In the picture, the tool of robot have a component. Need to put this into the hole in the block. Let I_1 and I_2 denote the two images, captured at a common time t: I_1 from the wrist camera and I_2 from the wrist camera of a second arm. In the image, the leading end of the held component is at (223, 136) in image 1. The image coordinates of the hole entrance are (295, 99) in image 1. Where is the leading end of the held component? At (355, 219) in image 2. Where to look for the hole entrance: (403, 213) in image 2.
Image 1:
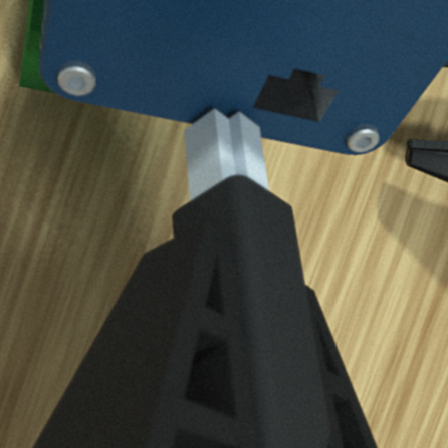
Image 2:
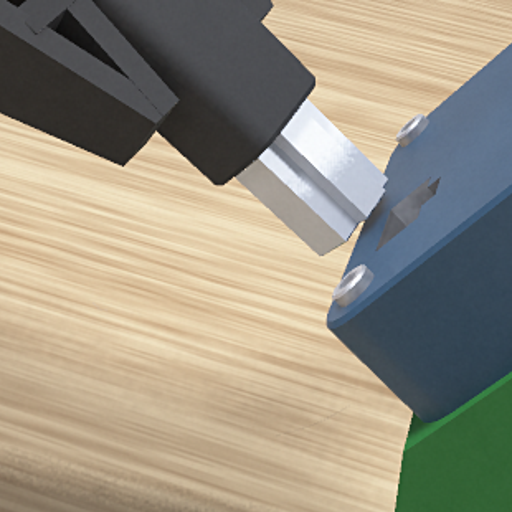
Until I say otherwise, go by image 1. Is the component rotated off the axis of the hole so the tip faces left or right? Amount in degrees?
0 degrees

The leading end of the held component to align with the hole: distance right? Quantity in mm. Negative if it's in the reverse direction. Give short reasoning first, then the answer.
Tip at (223, 136), hole at (295, 99)
Gap along the axis ≈ 1.3 mm
Pushed straight in, it lands at (222, 130)
Its miss has a component of 76.1 px left
Scale that way ≈ 6.26 px/mm
Offset = 76.1 / 6.26 = 12.2 mm
Final answer: +12.2

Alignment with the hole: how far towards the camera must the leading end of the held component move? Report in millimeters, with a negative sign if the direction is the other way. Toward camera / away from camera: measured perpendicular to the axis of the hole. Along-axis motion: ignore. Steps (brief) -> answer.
Image 1: tip at (223, 136), hole at (295, 99)
Image 2: tip at (355, 219), hole at (403, 213)
Let g be the gap along the axis, d the offset away from image 1's camera, and s the offset to the right in image 1
s ≈ -12.2 mm
In image 1 it looks 3.1 mm out along the axis: 0.69 g + 0.72 d + 0.06 s = 3.1
In image 2 it looks 3.8 mm out along the axis: 0.98 g - 0.02 d - 0.21 s = 3.8
Solving: g = 1.3 mm, d = 4.0 mm
Final answer: +4.0

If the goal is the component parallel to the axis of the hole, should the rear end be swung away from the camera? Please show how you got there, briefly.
If it were straight, the component would be seen about 46° from end-on
It's seen about 48° from end-on
Its rear end leans 48 - 46 = 2° away from the camera, so its tip points towards the camera
Final answer: No

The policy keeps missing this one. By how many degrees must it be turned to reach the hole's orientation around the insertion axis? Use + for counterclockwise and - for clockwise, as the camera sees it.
29°

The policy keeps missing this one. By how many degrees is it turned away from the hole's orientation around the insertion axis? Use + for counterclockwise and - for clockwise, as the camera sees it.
-29°
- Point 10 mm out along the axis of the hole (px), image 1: (304, 146)
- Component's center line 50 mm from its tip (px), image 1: (258, 432)
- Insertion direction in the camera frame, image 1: [-0.09, -0.86, 0.51]
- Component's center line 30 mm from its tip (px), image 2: (174, 45)
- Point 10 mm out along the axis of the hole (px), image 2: (345, 151)
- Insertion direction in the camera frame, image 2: [0.67, 0.64, 0.37]
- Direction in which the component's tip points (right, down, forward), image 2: [0.70, 0.61, 0.38]
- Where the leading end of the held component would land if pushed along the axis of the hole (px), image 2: (362, 226)

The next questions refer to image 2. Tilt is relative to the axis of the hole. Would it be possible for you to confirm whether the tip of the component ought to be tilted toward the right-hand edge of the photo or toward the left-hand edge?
It ought to be tilted toward the left-hand edge.

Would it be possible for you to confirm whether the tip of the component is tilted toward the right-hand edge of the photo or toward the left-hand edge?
It is tilted toward the right-hand edge.
